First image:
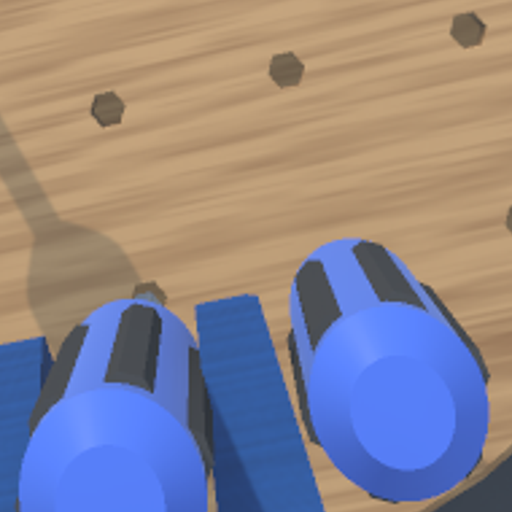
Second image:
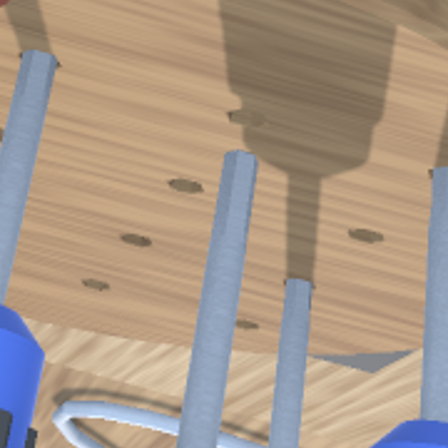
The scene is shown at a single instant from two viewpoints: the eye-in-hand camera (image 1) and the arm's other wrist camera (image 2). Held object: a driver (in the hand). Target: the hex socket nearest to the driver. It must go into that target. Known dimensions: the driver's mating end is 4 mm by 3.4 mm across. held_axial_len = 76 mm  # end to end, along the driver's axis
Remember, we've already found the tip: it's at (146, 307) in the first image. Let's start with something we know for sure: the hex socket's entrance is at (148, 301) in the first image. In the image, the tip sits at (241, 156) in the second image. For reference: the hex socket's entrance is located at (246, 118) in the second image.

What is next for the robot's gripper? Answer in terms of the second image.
It's lined up and straight, so guide it straight in.
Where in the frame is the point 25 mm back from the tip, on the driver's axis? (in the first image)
(138, 351)
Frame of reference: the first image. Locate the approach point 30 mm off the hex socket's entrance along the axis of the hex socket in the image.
(132, 354)
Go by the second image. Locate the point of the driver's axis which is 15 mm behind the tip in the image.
(221, 289)
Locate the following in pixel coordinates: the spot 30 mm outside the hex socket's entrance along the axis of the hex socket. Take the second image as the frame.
(211, 393)
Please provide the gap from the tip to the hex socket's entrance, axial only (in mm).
4.5
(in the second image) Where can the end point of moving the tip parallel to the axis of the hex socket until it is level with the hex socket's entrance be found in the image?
(246, 118)
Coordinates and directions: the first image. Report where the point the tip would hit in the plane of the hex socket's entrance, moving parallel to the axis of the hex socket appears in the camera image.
(148, 300)
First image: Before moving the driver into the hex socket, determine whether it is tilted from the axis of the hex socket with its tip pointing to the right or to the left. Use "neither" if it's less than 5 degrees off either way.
neither
